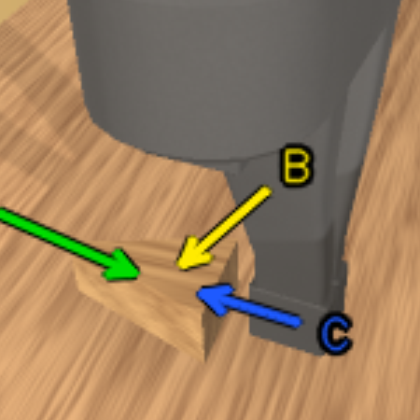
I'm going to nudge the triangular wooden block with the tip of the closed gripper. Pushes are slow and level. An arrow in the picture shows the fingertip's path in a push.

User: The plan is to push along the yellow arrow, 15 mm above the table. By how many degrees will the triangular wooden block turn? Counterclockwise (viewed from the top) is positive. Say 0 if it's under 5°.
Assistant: -24
